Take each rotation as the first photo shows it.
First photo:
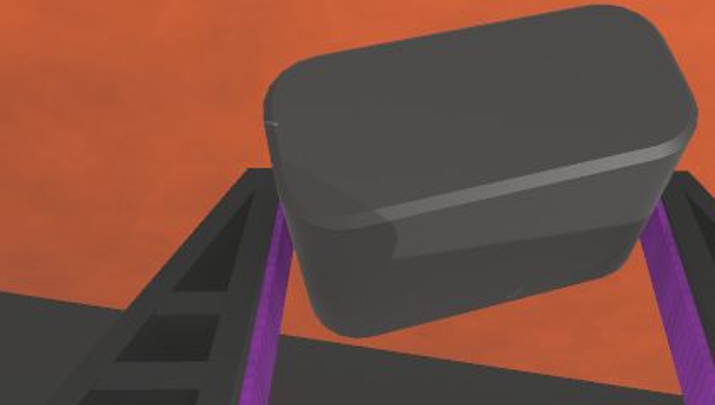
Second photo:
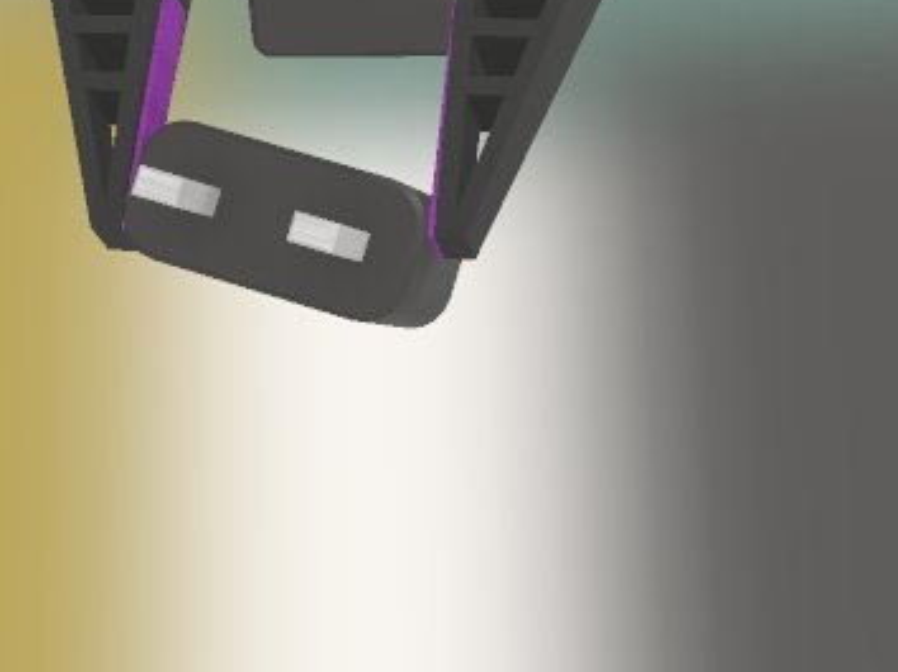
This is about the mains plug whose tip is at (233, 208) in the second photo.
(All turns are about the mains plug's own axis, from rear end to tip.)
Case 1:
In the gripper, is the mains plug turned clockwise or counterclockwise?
counterclockwise
